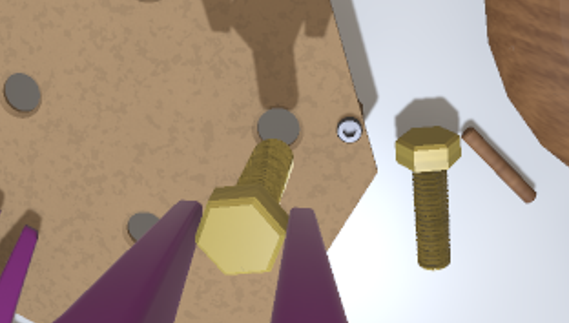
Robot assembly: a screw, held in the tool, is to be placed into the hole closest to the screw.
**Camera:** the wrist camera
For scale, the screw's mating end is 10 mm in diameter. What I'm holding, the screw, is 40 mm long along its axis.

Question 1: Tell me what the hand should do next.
Swing the screw's back end 4° right, pivoting on its tip. Shift the screw 1 mm closer to the camera. Then slide it straight in.
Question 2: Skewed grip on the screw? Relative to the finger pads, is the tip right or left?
Right
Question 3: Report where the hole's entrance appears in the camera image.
(277, 130)
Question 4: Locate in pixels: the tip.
(273, 157)
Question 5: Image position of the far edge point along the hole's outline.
(273, 149)
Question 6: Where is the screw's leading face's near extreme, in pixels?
(277, 138)
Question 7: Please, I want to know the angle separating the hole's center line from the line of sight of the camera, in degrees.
21°
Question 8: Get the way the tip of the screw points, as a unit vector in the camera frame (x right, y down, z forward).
[0.02, -0.38, 0.92]
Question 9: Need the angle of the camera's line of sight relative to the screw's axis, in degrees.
24°
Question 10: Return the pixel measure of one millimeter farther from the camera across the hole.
3.8
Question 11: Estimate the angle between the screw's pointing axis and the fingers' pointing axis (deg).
4°
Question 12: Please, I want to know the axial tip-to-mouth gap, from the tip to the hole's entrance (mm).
16 mm
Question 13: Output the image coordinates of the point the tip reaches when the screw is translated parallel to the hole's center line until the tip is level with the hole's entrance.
(279, 132)
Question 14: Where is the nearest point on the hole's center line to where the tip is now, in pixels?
(271, 154)
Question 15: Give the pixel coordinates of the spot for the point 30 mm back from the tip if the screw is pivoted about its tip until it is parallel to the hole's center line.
(259, 217)
